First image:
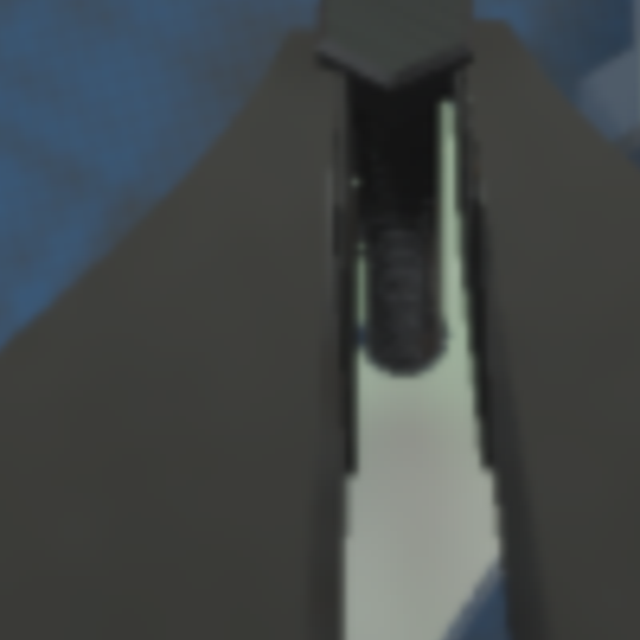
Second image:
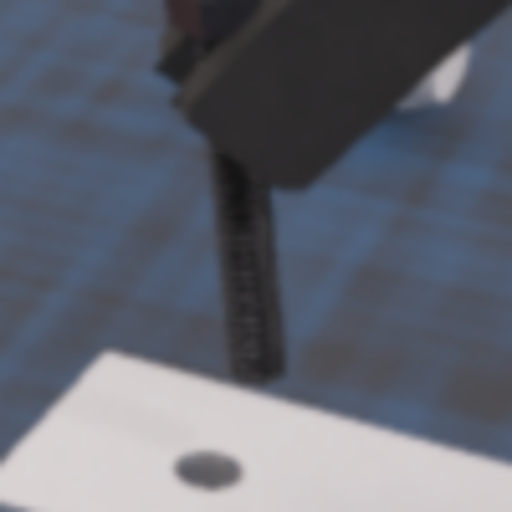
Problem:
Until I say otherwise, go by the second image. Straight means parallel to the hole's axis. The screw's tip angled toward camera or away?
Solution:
away

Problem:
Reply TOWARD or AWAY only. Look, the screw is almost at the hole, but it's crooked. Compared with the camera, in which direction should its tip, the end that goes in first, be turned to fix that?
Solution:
TOWARD

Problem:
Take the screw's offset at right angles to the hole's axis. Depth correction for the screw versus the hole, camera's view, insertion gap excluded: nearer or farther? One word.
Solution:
nearer

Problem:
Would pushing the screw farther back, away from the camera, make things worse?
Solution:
Yes

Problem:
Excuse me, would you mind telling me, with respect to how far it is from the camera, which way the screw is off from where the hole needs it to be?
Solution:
Too far from the camera

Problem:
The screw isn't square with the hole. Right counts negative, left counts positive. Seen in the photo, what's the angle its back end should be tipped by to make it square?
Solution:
-8.7°

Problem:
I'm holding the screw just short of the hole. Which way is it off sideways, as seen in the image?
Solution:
Right.
